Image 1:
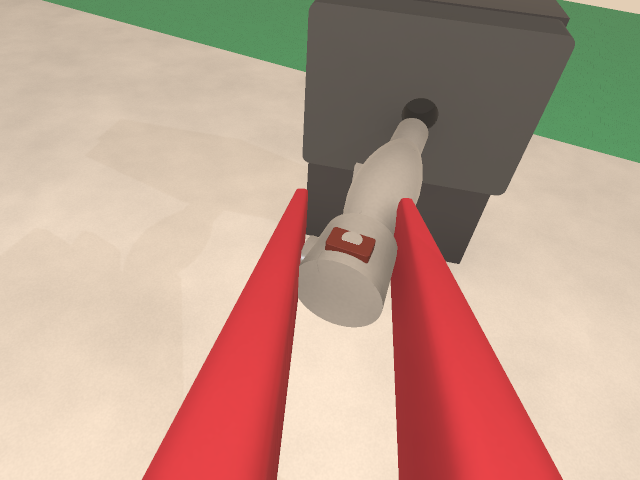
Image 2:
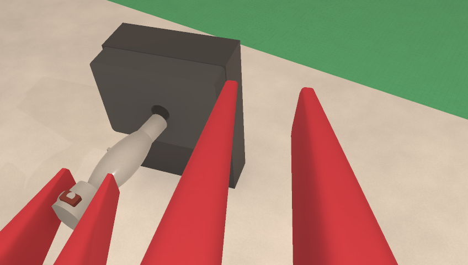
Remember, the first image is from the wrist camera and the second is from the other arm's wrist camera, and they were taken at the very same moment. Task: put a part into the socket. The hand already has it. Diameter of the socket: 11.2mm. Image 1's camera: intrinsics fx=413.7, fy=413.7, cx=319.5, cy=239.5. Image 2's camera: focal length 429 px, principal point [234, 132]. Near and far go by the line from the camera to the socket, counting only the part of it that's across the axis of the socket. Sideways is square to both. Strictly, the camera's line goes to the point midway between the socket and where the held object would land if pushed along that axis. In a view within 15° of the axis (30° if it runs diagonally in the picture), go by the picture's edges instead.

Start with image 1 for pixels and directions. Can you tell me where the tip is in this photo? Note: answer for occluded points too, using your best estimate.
[412, 132]
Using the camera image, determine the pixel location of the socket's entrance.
[419, 115]
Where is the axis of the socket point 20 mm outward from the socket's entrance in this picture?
[417, 147]
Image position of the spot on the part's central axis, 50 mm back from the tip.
[370, 222]
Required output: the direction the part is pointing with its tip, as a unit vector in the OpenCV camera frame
[0.36, -0.63, 0.69]
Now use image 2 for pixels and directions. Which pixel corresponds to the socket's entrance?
[160, 112]
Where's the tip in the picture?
[159, 120]
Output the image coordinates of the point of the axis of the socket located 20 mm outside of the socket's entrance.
[144, 136]
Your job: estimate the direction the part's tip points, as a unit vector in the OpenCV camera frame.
[0.47, -0.64, 0.61]
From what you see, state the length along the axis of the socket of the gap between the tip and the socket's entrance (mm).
1.0 mm
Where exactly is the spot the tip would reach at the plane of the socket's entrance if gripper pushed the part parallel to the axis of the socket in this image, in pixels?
[160, 119]
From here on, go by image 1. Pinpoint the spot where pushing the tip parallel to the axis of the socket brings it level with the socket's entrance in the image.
[412, 131]
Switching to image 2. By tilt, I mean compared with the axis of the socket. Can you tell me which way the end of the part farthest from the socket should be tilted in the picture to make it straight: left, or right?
Right
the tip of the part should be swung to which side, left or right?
left
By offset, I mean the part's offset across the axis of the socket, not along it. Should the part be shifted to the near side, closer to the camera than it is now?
Yes
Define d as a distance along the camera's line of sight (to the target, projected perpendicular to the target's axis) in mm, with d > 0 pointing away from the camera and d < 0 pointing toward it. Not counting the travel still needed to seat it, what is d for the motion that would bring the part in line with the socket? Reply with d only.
-5.6
